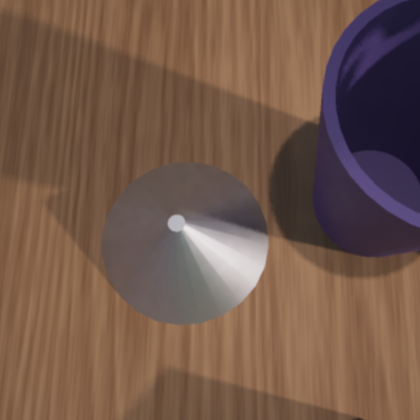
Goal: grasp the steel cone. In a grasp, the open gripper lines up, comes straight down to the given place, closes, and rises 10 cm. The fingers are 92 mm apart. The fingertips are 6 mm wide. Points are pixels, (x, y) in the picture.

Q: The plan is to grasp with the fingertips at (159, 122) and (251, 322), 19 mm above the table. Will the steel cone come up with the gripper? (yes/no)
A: no
